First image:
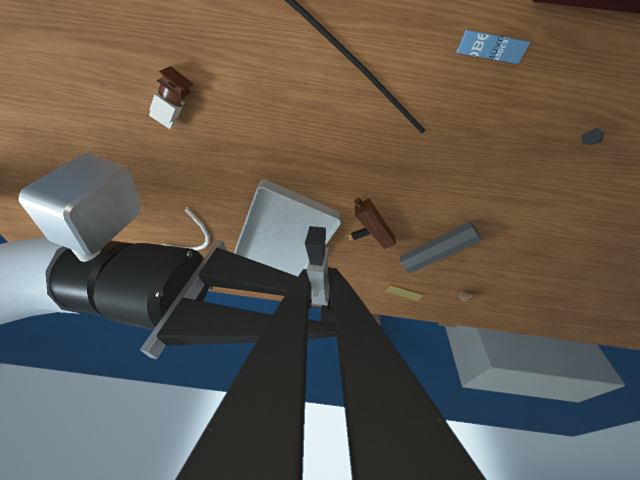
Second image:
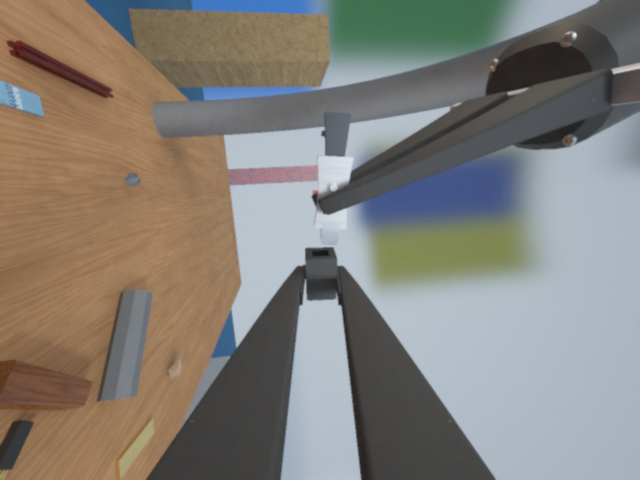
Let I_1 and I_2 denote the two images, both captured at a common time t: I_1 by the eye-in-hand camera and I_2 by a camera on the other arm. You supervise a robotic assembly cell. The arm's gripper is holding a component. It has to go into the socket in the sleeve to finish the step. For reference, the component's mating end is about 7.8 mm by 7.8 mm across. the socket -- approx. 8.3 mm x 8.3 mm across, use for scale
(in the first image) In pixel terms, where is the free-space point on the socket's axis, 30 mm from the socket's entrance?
[335, 273]
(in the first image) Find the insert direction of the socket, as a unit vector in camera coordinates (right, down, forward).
[0.04, 0.70, 0.71]
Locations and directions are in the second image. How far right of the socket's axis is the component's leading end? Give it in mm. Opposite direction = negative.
4.1
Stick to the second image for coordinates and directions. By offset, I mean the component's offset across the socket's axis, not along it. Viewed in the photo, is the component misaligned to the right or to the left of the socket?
Right
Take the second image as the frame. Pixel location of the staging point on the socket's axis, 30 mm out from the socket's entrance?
[320, 193]
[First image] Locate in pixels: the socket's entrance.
[334, 303]
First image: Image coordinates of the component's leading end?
[321, 299]
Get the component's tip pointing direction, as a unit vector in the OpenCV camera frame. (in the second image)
[-0.05, 0.94, 0.34]
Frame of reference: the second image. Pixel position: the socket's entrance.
[320, 252]
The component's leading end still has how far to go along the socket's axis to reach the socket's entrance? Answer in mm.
8.2 mm
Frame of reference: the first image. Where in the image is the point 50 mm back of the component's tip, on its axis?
[316, 243]
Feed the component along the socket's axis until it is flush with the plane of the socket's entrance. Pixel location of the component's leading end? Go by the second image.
[328, 258]
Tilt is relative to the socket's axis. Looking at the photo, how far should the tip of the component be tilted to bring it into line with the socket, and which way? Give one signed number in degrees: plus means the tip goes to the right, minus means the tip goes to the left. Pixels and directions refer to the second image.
3.3°
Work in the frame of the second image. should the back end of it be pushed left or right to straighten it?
left
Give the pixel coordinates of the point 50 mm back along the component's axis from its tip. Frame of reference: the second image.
[336, 127]
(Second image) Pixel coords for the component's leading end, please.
[328, 242]
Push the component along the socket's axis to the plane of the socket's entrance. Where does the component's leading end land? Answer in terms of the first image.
[322, 307]
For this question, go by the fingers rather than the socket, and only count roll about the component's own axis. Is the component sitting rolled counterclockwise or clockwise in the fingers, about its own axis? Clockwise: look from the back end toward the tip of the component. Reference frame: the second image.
clockwise
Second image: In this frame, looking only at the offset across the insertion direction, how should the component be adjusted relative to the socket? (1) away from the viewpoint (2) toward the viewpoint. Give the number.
1
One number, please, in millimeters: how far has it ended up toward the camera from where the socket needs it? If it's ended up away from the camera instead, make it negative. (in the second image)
+6.8 mm
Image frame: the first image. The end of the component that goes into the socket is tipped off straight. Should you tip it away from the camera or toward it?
toward
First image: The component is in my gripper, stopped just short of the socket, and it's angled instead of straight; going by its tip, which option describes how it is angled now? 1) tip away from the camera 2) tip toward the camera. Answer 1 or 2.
1
